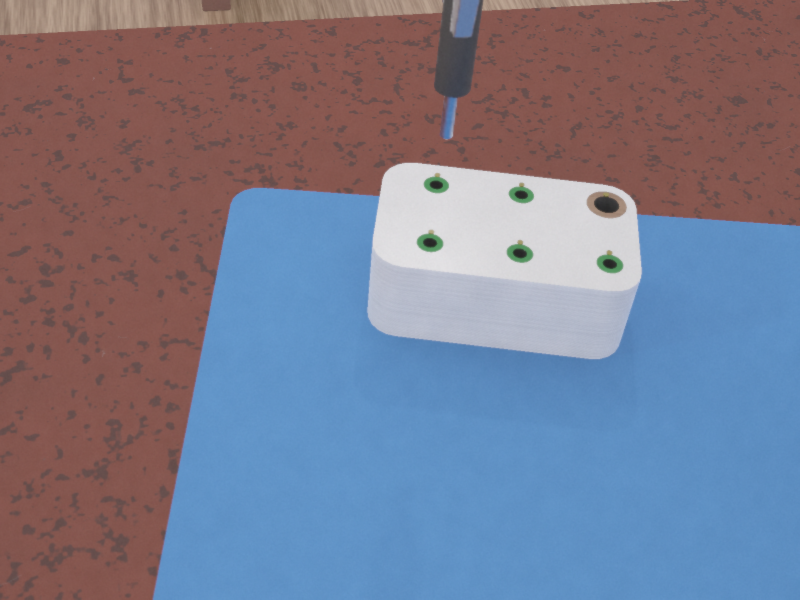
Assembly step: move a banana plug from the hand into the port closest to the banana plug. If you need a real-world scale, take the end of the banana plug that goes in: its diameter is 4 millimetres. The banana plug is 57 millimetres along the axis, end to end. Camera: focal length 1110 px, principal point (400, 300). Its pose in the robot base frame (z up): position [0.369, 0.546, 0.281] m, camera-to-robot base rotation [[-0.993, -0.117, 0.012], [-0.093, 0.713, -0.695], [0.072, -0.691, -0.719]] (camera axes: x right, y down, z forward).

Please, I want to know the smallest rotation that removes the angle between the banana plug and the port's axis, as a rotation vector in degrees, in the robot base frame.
[0, 0, 0]

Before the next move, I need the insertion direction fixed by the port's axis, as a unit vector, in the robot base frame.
[0.00, 0.00, -1.00]

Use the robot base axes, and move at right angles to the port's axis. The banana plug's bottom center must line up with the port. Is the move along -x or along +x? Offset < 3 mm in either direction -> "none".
none

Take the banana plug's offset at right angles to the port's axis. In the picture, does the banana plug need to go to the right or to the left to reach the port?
It needs to go to the left.

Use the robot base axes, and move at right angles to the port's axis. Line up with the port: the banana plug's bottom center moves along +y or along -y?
+y

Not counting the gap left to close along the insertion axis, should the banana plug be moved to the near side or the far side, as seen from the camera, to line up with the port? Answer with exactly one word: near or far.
near

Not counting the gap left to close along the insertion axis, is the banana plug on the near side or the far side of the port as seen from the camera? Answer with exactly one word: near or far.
far

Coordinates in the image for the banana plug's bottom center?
(446, 136)

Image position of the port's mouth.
(430, 242)

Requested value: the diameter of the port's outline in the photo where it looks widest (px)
14 px

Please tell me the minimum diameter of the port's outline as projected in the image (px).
10 px

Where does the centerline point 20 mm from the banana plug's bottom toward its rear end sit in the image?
(453, 81)

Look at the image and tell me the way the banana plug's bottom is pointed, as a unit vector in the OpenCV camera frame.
[-0.07, 0.69, 0.72]

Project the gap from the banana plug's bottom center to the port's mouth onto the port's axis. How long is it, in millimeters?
42.9 mm

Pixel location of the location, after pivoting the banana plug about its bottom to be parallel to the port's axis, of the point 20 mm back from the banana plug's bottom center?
(453, 81)

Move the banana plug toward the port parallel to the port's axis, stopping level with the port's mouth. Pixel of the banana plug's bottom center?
(432, 240)
